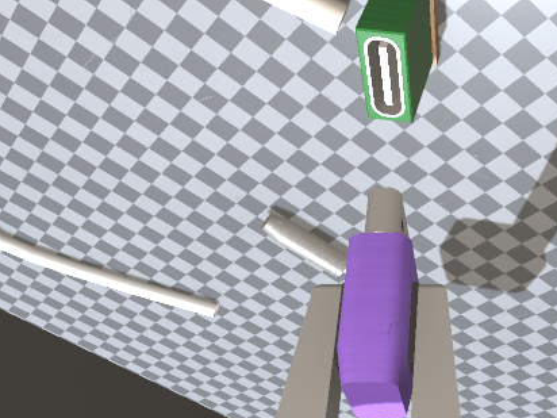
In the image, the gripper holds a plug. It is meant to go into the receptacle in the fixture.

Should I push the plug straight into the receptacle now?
Not yet. Swing the plug's tail end 11.5° to the left and 5.8° toward the viewer, pivoting on its tip. Shift the plug 11.1 mm to the left and 7.6 mm away from the viewer. Then push it straight in.
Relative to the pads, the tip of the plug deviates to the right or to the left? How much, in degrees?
0.0°
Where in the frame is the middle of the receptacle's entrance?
(385, 79)
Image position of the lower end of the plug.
(390, 217)
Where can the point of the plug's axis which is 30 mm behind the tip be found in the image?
(378, 361)
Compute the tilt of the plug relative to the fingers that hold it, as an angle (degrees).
0.0°
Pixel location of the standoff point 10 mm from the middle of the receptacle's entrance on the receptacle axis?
(374, 105)
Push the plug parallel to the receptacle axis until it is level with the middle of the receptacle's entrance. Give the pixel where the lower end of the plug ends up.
(436, 73)
